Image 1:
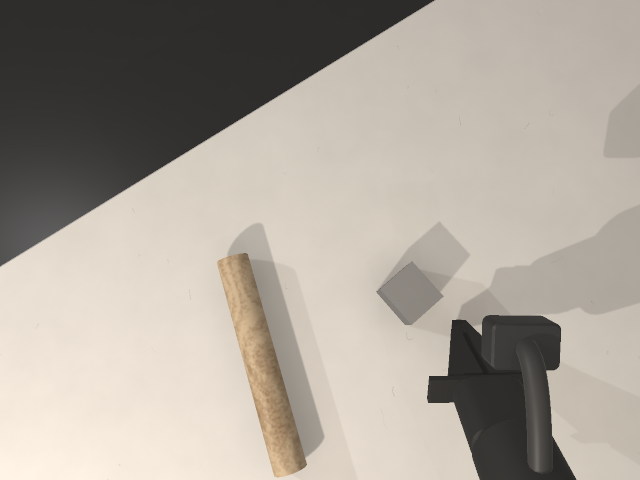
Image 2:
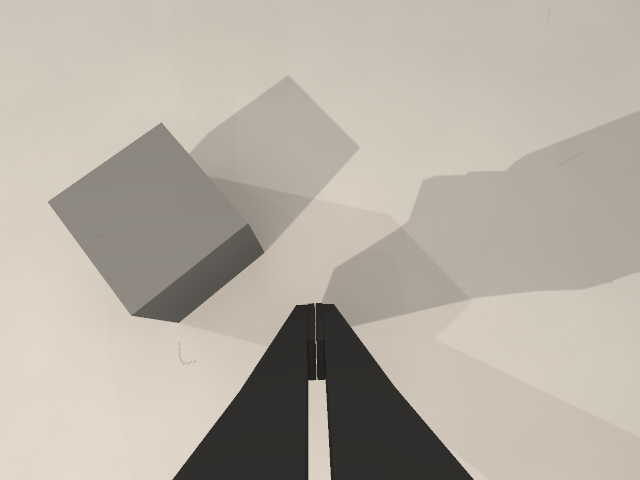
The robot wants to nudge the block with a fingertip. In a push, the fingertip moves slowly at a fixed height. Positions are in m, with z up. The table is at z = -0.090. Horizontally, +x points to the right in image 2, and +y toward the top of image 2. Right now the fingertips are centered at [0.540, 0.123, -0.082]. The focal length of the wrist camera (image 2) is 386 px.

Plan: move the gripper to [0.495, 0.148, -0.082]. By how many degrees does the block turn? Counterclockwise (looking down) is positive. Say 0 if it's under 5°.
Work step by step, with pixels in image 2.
The push goes from [315, 321] to [191, 249].
In image 2, it goes mostly left.
The center of mass is at [170, 230]. Projected to the push's height, it's at [181, 238].
The push's line passes through the center of mass.
Pushing left, through the center of mass, slides it with almost no turn.
Answer: 0

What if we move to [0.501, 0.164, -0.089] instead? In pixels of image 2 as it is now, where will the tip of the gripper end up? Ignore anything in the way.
[215, 216]

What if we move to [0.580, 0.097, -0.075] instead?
[444, 406]
